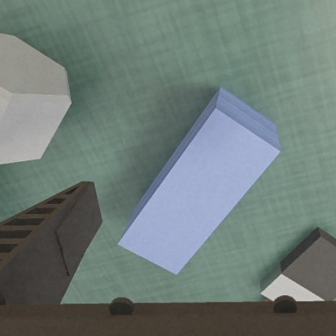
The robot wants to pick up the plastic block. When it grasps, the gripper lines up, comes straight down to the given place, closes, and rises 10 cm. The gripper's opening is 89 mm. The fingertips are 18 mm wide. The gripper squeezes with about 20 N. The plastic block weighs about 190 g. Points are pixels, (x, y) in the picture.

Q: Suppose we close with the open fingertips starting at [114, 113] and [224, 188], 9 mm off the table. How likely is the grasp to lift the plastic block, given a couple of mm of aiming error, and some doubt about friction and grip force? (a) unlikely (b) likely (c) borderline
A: c
